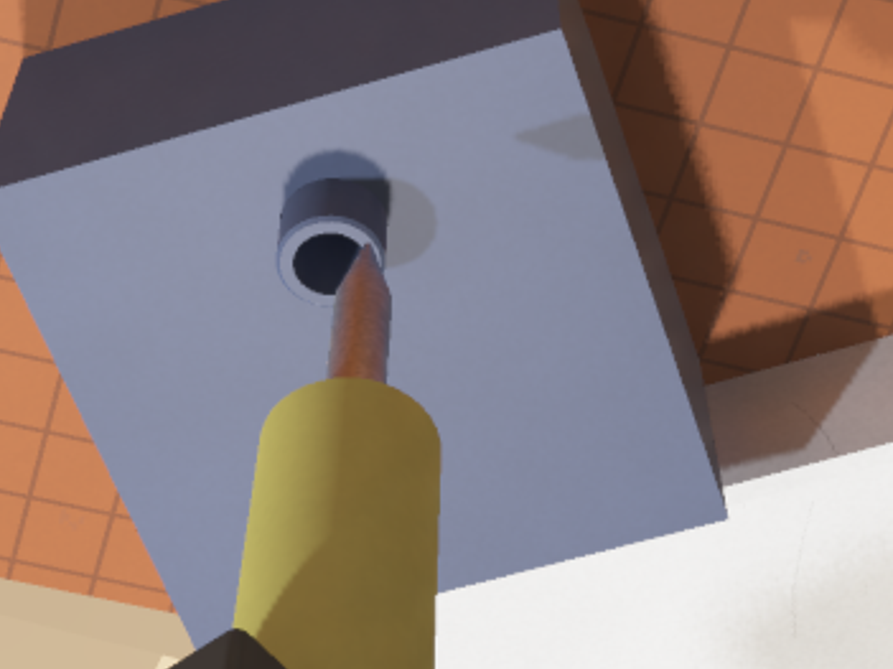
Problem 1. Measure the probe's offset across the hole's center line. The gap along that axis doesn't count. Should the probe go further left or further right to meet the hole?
left
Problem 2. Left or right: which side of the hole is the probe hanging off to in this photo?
right
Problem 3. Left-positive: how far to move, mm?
3.2 mm
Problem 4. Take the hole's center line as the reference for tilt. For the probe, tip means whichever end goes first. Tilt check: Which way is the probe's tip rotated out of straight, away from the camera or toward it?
The tip is rotated 2° toward the camera.
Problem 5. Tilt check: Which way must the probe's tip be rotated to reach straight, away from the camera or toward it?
The tip must be rotated 2° away from the camera.
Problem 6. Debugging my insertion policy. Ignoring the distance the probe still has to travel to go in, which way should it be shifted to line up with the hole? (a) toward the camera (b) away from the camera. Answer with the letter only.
b
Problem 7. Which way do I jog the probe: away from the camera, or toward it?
away
